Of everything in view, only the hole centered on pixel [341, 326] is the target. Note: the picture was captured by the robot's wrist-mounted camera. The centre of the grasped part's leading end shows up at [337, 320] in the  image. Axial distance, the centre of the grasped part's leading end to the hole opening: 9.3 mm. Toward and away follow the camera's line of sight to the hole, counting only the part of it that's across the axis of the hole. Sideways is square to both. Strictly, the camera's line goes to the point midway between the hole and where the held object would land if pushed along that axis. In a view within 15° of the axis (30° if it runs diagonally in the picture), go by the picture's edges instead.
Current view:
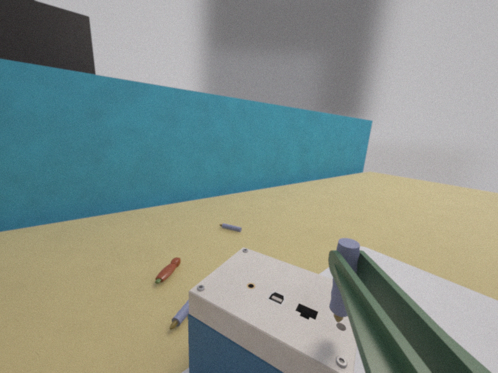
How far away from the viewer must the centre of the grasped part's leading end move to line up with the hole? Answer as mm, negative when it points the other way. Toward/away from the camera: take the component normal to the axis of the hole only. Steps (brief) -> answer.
Tip at [337, 320], hole at [341, 326]
Gap along the axis ≈ 9.3 mm
Pushed straight in, it lands at [334, 335]
Its miss has a component of 10.7 px toward the viewer
Scale that way ≈ 1.44 px/mm
Offset = 10.7 / 1.44 = 7.4 mm
Answer: 7.4

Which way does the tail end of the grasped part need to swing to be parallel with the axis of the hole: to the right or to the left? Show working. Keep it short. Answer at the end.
Tip at [337, 320]
30 mm back along its center line: [344, 271]
If it were straight, that would be at [347, 270]
The difference has a component of 2.3 px to the left
At about 2.38 px/mm, that's 2.3 / 2.38 = 1.0 mm
Its tail end leans asin(1.0 / 30) = 2° that way, so its tip points to the right
Answer: Right

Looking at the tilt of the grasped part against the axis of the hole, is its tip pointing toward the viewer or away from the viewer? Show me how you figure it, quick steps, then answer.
If it were straight, the grasped part would be seen about 48° from end-on
It's seen about 45° from end-on
Its tail end leans 48 - 45 = 3° toward the viewer, so its tip points away from the viewer
Answer: Away
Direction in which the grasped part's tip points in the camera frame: [0.00, 0.96, 0.28]
